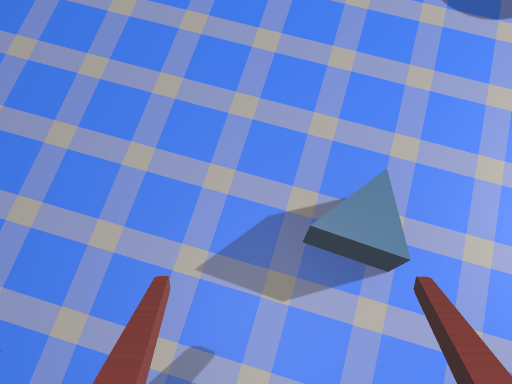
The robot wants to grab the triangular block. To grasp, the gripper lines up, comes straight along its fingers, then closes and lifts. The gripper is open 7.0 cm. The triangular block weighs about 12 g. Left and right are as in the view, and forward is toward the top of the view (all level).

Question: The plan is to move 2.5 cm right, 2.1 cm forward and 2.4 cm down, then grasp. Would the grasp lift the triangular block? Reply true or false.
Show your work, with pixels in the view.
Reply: Open fingertips: (257, 231) and (457, 231)
Their height above the table: 1.8 cm
Way in: clear.
The fingers overlap it by 1.4 cm from their tips.
Width at the pads: 3.1 cm
Once gripped, the pads press on it head-on.
Weight: about 12 g
Center of mass: (360, 226)
The pads can hold that.
Answer: true

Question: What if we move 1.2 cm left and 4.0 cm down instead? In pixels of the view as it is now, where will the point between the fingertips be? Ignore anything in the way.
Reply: (251, 296)

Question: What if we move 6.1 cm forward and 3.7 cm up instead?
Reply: (296, 18)

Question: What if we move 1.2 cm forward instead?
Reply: (291, 241)
